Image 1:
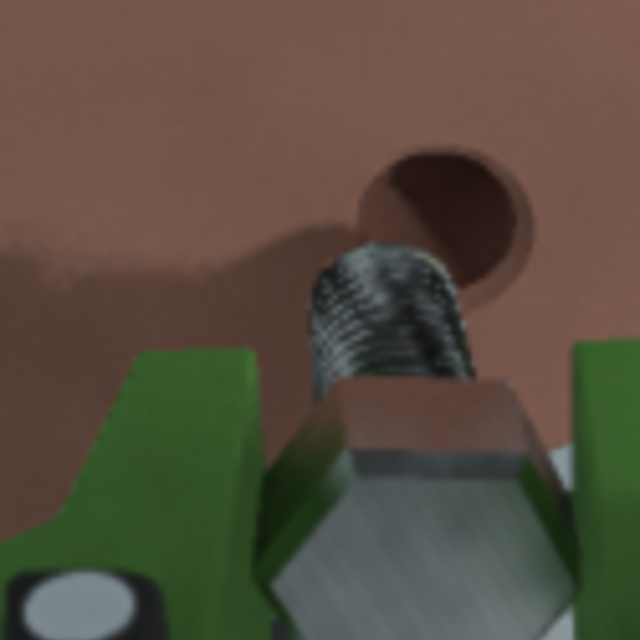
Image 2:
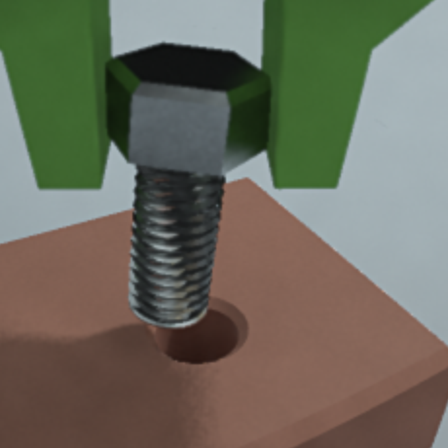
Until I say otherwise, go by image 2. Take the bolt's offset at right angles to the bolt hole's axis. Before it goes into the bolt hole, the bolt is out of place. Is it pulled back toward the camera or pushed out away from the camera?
Pulled back

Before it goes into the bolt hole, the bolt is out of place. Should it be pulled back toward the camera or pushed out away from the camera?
Pushed out

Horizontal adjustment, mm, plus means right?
3.6 mm

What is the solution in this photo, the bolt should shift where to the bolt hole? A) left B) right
B

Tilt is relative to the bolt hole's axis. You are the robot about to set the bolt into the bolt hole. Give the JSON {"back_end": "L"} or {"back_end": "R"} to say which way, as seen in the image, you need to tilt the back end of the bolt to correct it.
{"back_end": "L"}

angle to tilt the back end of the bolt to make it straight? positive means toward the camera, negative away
+2°
